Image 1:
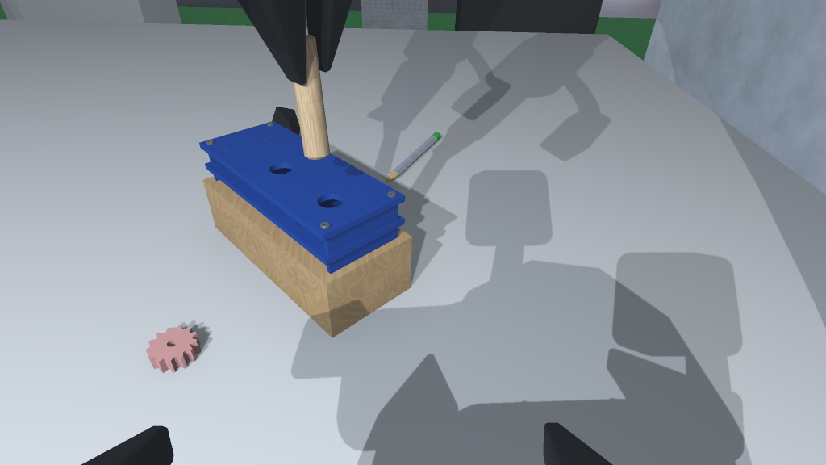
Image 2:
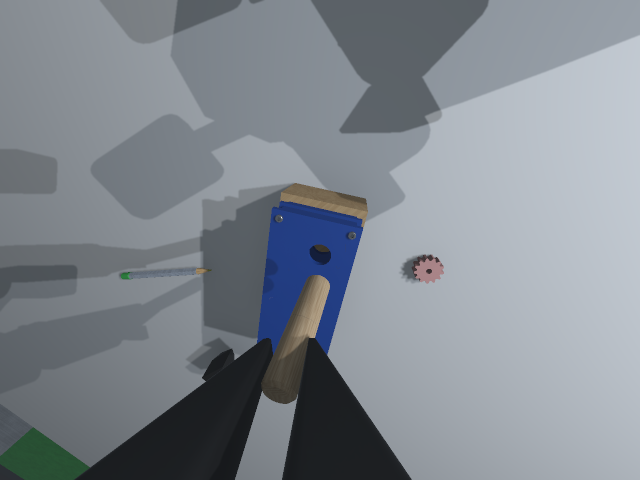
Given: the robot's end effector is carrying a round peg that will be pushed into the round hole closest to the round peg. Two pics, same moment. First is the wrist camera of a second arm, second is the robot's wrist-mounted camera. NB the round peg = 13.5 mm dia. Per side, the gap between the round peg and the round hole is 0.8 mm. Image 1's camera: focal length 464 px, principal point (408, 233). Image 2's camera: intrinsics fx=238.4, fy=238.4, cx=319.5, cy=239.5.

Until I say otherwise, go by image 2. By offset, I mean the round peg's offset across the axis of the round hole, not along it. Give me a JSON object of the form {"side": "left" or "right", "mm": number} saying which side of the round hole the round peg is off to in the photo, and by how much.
{"side": "right", "mm": 4.1}
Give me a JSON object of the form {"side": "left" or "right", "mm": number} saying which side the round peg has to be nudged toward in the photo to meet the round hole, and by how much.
{"side": "left", "mm": 4.1}
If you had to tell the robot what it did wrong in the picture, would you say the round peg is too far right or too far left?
I'd say it's too far right.
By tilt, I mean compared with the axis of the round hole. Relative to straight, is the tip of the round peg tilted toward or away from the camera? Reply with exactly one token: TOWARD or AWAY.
TOWARD
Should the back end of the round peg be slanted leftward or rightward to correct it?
It should be slanted rightward.
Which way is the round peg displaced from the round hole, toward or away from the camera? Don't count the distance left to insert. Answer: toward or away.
away
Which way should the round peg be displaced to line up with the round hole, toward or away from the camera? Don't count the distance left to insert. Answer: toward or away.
toward
